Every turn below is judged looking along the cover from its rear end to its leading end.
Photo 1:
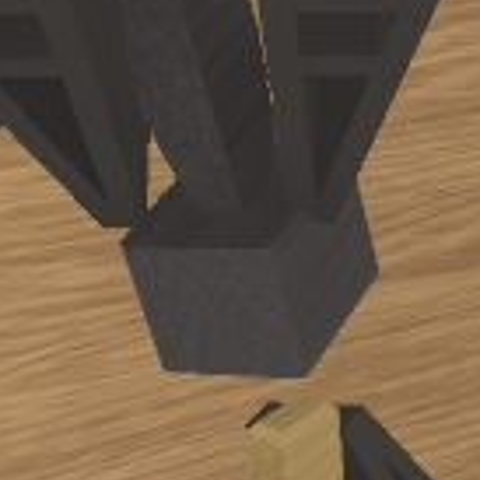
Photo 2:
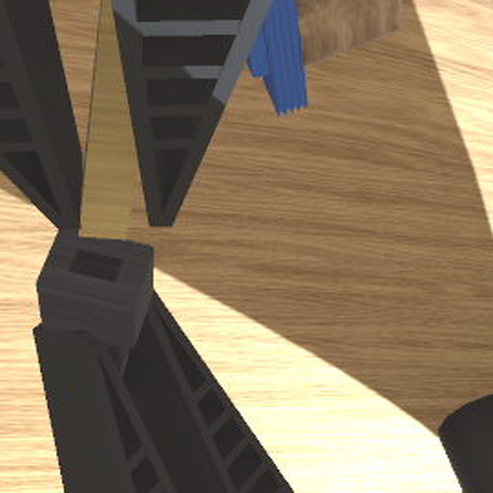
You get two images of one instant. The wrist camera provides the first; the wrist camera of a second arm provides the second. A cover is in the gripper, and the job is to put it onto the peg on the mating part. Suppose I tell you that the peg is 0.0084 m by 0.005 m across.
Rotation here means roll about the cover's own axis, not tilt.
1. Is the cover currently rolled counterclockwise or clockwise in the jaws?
Clockwise
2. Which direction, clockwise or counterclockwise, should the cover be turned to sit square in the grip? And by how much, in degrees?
22 deg counterclockwise
